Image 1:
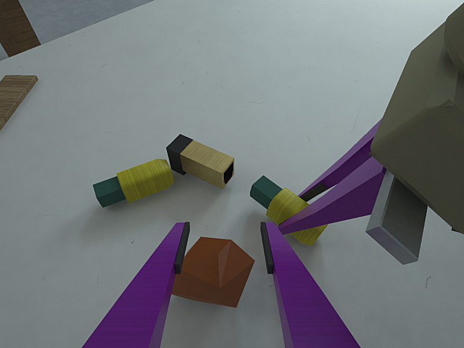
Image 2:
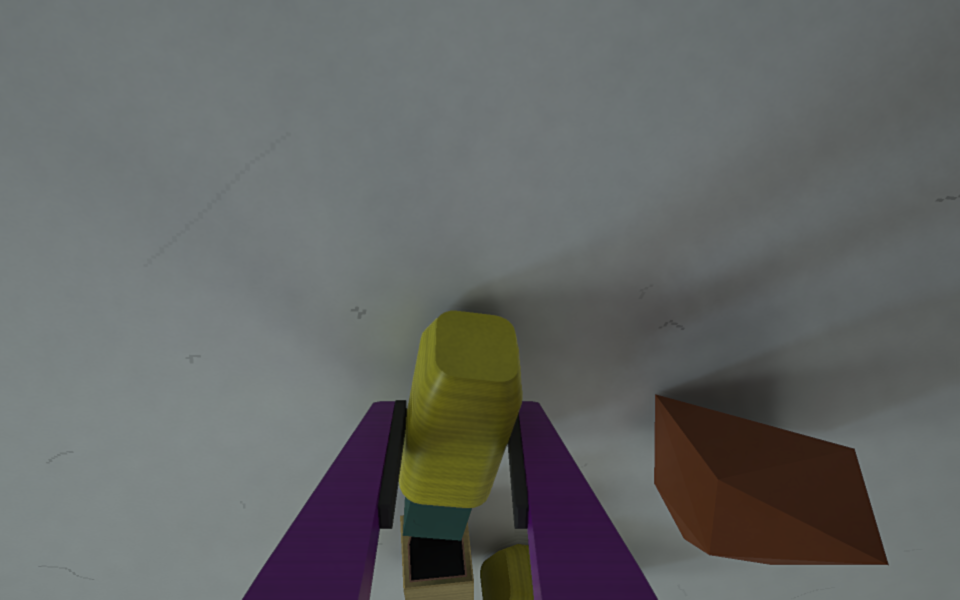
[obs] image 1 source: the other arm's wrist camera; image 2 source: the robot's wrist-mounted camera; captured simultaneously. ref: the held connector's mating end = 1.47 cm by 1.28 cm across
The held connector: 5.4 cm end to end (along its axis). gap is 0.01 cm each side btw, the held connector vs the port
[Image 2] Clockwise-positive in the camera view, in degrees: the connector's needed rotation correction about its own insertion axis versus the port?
-6°
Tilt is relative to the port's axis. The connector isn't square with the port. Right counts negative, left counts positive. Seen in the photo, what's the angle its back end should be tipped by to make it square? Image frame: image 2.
11°
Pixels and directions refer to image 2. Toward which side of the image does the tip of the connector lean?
Left
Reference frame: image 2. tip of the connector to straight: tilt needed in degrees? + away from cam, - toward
+5°
